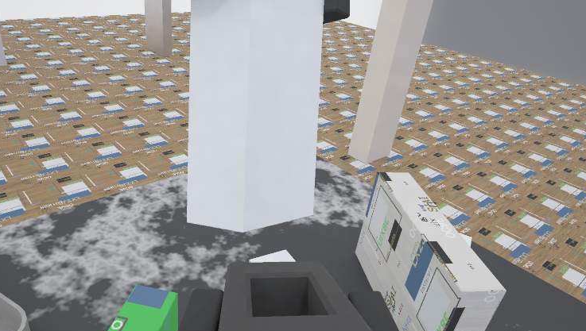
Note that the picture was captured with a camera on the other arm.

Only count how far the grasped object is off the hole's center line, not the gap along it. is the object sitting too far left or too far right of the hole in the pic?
too far left
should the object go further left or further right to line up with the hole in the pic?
further right
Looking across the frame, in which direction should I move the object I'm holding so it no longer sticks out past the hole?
To the right.
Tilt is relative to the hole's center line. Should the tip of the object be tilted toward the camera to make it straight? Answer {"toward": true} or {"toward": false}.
{"toward": true}
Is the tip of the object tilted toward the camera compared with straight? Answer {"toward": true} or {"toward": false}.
{"toward": false}
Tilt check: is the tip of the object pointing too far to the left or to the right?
left
